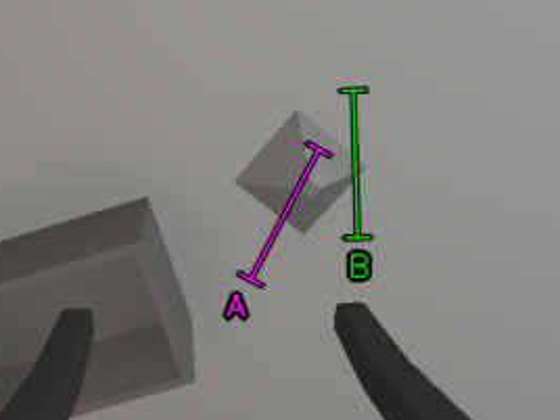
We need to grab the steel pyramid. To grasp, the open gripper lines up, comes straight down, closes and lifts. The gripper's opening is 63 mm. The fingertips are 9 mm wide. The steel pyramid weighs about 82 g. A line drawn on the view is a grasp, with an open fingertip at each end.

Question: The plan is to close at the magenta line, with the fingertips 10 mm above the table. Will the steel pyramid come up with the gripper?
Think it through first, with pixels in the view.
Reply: Open fingertips: (250, 279) and (318, 149)
Way in: clear.
The fingers overlap it by 7 mm from their tips.
They meet a corner or a slope.
That's too steep for friction to hold.
Answer: No
